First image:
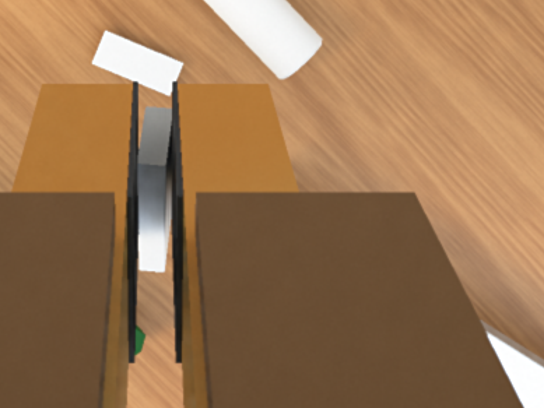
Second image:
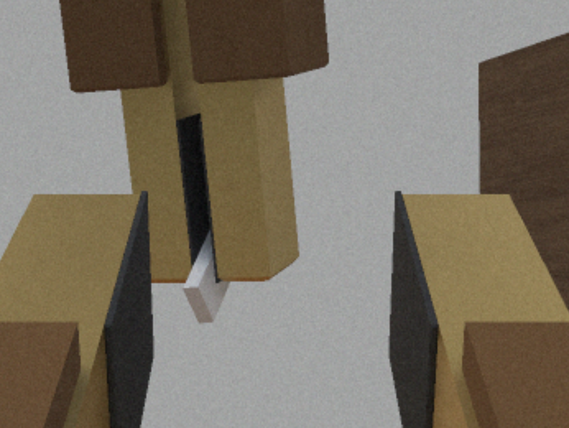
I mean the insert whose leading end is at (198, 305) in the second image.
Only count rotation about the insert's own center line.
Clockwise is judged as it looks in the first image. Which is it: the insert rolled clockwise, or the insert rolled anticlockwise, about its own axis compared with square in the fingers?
Clockwise
